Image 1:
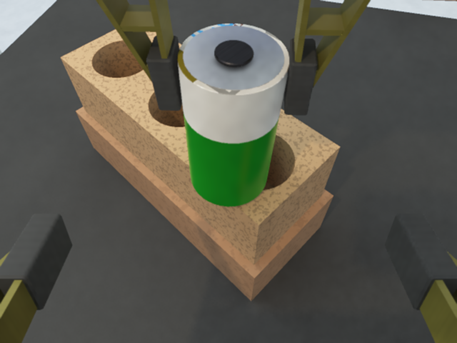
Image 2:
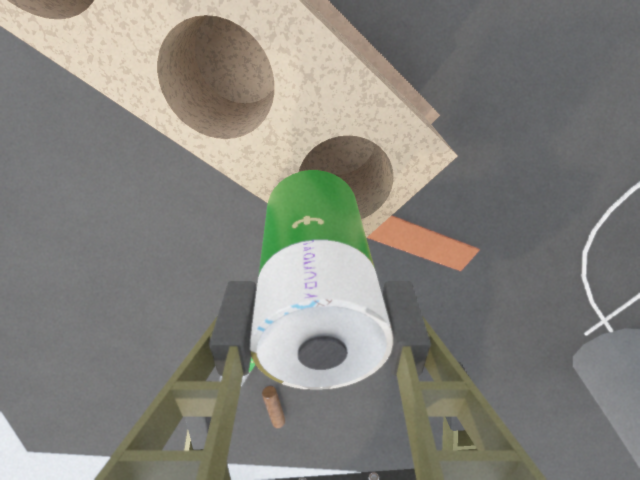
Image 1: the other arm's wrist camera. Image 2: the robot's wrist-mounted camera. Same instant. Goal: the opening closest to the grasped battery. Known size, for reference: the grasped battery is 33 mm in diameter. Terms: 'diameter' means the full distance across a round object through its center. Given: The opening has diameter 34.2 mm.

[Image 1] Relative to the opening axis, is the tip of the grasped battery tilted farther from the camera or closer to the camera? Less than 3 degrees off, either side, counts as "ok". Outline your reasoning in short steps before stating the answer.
If it were straight, the grasped battery would be seen about 35° from end-on
It's seen about 35° from end-on
Its back end leans 35 - 35 = 0°
Answer: ok
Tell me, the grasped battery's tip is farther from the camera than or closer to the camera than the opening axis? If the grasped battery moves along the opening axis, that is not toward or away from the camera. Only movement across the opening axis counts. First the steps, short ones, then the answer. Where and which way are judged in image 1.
Image 1: tip at (228, 173), opening at (257, 158)
Image 2: tip at (312, 210), opening at (345, 182)
Let g be the gap along the axis, d the offset away from image 1's camera, and s the offset to the right in image 1
s ≈ -12.2 mm
In image 1 it looks -7.7 mm out along the axis: 0.61 g + 0.79 d + 0.05 s = -7.7
In image 2 it looks 7.9 mm out along the axis: 0.46 g - 0.87 d + 0.15 s = 7.9
Solving: g = 1.7 mm, d = -10.3 mm
Answer: closer
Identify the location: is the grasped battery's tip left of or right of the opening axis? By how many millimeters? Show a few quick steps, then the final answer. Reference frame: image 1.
Tip at (228, 173), opening at (257, 158)
Gap along the axis ≈ 1.6 mm
Pushed straight in, it lands at (228, 176)
Its miss has a component of 27.6 px left
Scale that way ≈ 2.26 px/mm
Offset = 27.6 / 2.26 = 12.2 mm
Answer: left, 12.2 mm
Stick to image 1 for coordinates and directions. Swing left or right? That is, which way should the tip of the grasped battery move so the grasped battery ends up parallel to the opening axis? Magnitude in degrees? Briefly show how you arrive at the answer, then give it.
Tip at (228, 173)
50 mm back along its center line: (232, 84)
If it were straight, that would be at (227, 83)
The difference has a component of 5.4 px right
At about 3.14 px/mm, that's 5.4 / 3.14 = 1.7 mm
Its back end leans asin(1.7 / 50) = 2° that way, so its tip points left
Answer: right, 2 degrees
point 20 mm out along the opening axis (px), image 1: (259, 128)
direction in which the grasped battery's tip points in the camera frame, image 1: [-0.02, 0.58, 0.82]
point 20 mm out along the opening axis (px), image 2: (350, 212)
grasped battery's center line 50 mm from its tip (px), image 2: (319, 314)
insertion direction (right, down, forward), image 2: [-0.02, -0.59, 0.80]
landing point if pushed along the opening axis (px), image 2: (312, 208)
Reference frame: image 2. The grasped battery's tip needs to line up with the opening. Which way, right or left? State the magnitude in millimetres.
right, 12.8 mm
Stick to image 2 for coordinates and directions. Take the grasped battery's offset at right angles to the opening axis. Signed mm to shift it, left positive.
-12.8 mm
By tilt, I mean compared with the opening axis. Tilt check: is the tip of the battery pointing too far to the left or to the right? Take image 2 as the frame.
left
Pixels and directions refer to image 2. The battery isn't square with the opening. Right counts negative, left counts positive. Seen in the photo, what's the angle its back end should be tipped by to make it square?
2°
